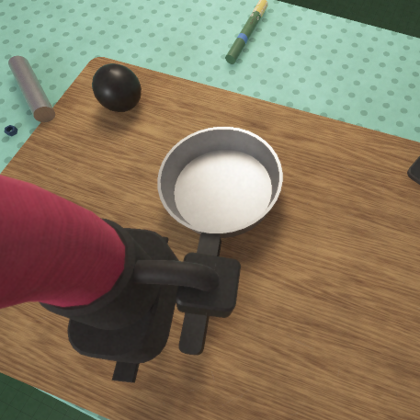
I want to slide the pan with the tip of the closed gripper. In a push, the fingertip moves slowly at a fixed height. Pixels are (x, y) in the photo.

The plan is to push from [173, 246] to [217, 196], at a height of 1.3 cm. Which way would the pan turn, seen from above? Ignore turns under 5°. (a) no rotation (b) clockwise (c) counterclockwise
a
